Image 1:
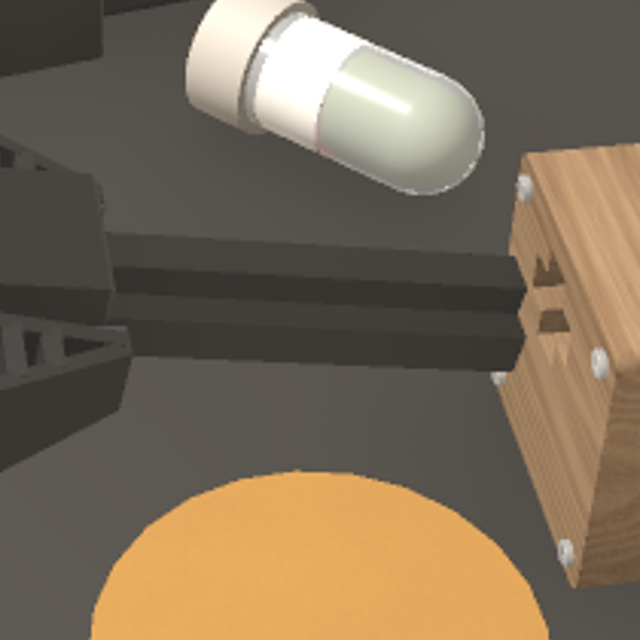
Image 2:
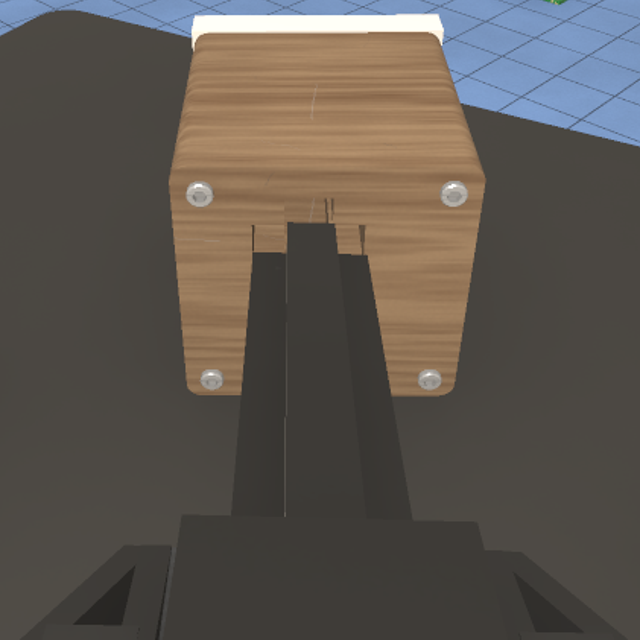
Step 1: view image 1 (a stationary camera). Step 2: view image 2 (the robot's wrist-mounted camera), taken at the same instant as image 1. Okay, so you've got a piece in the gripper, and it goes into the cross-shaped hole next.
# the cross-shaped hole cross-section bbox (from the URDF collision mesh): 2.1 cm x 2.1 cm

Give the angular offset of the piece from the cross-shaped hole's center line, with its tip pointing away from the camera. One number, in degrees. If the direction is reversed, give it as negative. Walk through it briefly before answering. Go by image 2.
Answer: If it were straight, the piece would be seen about 39° from end-on
It's seen about 28° from end-on
Its back end leans 39 - 28 = 11° nearer to the camera, so its tip points further from the camera
Answer: +11
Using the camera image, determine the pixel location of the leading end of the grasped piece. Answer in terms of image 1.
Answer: [504, 314]
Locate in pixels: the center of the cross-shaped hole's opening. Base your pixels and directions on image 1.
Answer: [551, 309]
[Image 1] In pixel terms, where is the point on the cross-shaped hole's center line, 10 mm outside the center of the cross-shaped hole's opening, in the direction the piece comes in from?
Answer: [497, 314]
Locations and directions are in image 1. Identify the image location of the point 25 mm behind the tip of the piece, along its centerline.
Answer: [372, 307]
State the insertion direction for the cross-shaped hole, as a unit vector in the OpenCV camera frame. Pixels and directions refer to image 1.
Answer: [0.98, -0.07, 0.18]
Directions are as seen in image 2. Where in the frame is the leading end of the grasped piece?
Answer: [309, 274]
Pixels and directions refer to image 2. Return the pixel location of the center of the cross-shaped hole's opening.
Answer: [308, 244]
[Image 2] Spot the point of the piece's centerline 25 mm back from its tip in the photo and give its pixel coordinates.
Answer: [312, 350]
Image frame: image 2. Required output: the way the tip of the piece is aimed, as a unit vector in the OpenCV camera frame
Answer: [0.02, -0.41, 0.91]
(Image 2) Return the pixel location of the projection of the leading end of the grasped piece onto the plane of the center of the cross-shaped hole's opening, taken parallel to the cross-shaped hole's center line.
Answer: [308, 244]
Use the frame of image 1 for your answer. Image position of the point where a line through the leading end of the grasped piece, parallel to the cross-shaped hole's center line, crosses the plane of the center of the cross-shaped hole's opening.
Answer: [551, 309]
